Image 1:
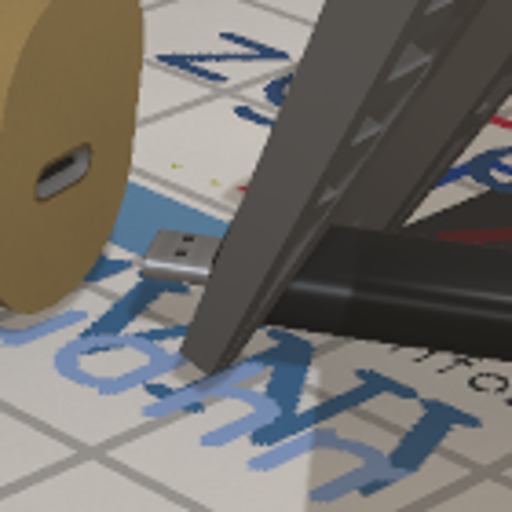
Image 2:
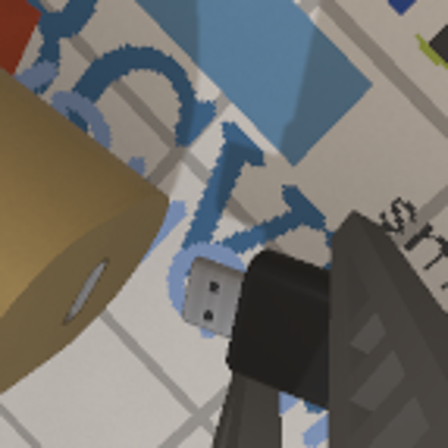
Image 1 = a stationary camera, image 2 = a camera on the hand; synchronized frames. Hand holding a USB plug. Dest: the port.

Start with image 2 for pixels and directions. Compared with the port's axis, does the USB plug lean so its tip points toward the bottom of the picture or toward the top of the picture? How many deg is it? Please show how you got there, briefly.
Tip at (190, 288)
10 mm back along its center line: (269, 318)
If it were straight, that would be at (259, 342)
The difference has a component of 24.4 px toward the top of the picture
At about 8.95 px/mm, that's 24.4 / 8.95 = 2.7 mm
Its rear end leans asin(2.7 / 10) = 16° that way, so its tip points toward the bottom of the picture
Final answer: Down, 16°

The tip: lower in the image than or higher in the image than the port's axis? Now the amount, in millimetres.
Higher, 7.6 mm

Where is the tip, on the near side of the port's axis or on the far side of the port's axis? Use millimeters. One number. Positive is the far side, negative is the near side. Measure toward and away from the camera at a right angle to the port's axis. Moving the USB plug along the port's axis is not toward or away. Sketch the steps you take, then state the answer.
Image 2: tip at (190, 288), port at (85, 292)
Image 1: tip at (149, 252), port at (63, 172)
Let g be the gap along the axis, d the offset away from image 2's camera, and s the offset downward in image 2
s ≈ -7.6 mm
In image 2 it looks 8.8 mm out along the axis: 0.97 g + 0.23 d + 0.01 s = 8.8
In image 1 it looks 4.8 mm across the axis (down is positive): 0.99 d - 0.14 s = 4.8
Solving: g = 8.3 mm, d = 3.8 mm
Final answer: 3.8

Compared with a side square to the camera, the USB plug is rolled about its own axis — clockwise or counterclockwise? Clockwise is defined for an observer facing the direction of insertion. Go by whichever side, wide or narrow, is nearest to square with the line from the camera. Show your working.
Across its tip, its midline runs from (184, 319) to (196, 255)
Square to the camera, that would run from (177, 321) to (202, 254)
So it's rolled about 28° counterclockwise
Final answer: Counterclockwise

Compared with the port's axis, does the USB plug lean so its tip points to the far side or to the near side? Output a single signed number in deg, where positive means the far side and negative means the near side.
12

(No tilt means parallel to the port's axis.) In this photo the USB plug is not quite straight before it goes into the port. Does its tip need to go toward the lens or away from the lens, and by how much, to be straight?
Toward the lens, 12°
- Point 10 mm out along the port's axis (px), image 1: (150, 200)
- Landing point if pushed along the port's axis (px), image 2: (134, 244)
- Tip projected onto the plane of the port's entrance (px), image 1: (79, 229)
